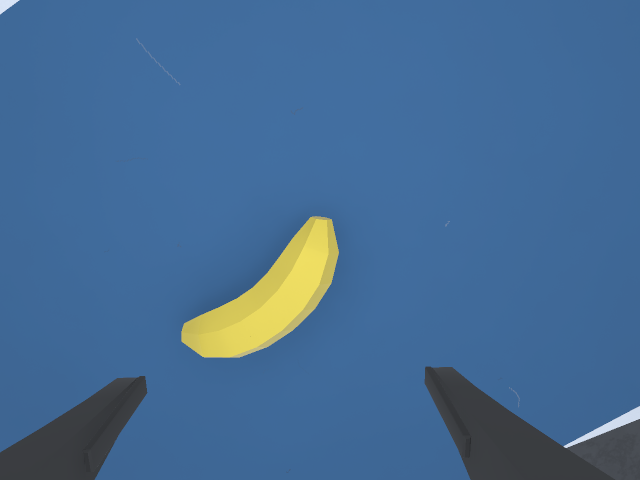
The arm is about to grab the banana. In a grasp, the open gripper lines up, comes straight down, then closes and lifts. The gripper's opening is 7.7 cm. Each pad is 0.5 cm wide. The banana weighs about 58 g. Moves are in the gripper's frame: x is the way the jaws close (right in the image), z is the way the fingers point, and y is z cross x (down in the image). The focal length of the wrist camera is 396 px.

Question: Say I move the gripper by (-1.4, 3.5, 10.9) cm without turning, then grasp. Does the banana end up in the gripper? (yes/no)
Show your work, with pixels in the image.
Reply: Open fingertips: (206, 331) and (343, 327)
Their height above the table: 1.4 cm
Way in: a finger hits the banana at (201, 334).
Answer: no

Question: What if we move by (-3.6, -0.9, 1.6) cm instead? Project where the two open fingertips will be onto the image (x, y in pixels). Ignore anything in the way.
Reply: (43, 332) and (294, 325)

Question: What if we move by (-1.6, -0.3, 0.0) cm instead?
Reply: (86, 374) and (368, 365)

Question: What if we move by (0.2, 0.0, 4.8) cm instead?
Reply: (200, 314) and (394, 309)
